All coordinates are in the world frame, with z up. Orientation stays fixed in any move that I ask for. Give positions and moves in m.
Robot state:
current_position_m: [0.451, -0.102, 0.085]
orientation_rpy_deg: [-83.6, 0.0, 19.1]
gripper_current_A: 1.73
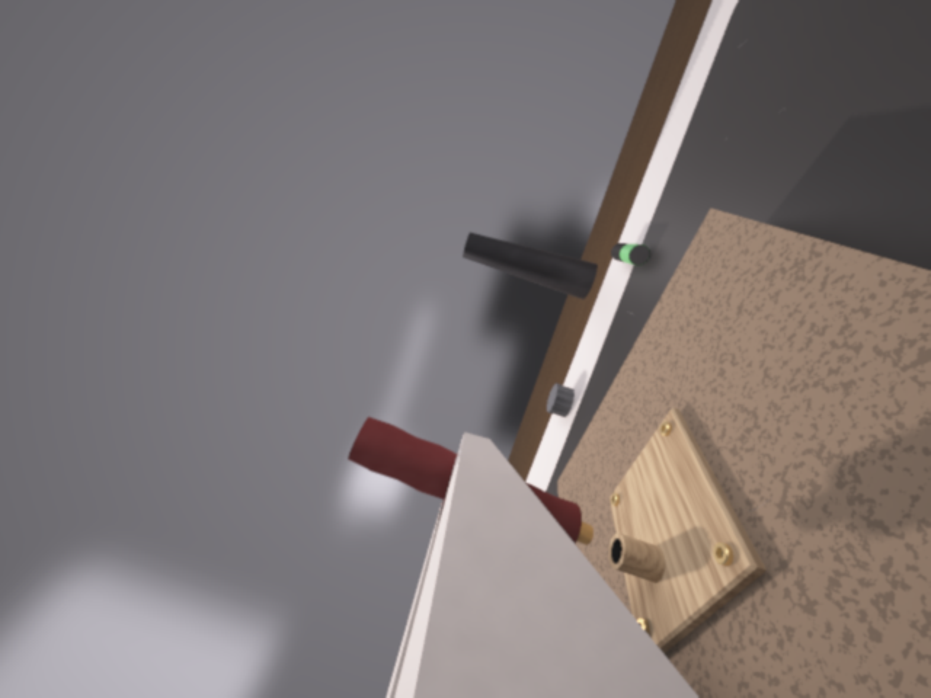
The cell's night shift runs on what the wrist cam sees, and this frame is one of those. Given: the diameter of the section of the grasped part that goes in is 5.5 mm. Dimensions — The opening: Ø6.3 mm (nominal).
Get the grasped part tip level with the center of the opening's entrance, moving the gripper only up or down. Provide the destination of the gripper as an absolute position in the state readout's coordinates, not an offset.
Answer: [0.451, -0.102, 0.075]
